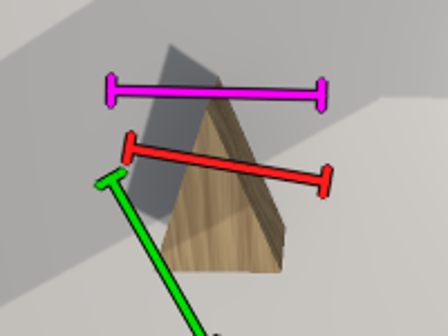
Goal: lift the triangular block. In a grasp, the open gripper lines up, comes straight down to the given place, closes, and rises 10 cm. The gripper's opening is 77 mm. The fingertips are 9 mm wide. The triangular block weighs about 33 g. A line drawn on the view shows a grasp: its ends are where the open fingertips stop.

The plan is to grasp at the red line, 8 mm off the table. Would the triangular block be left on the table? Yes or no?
No
